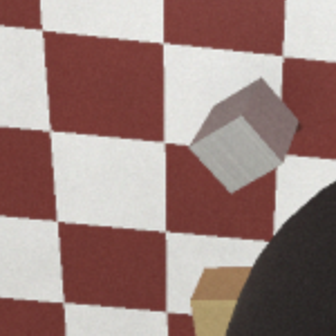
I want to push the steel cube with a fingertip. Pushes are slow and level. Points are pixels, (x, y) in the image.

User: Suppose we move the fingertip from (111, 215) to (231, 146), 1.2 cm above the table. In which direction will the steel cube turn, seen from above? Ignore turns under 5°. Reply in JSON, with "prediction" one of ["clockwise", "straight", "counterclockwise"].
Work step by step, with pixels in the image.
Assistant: In the image, it goes mostly right.
The center of mass is at (246, 133). Projected to the push's height, it's at (244, 137).
The push's line passes through the center of mass.
Pushing right, through the center of mass, slides it with almost no turn.
Answer: {"prediction": "straight"}
